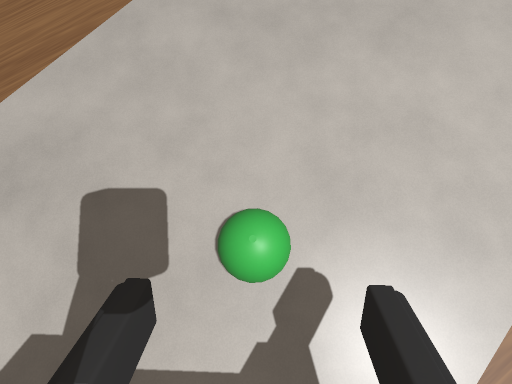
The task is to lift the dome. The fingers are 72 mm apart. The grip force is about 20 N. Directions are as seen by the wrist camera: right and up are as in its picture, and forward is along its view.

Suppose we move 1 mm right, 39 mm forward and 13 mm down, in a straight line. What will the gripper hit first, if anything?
The table

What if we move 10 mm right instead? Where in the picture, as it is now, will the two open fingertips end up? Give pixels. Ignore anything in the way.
[183, 300] and [392, 307]

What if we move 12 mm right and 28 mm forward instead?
[203, 278] and [368, 282]

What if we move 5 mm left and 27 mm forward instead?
[164, 278] and [329, 283]

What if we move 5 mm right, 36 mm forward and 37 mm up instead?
[191, 194] and [347, 197]

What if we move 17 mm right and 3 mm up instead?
[203, 293] and [413, 299]

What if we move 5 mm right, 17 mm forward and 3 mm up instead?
[179, 279] and [360, 284]
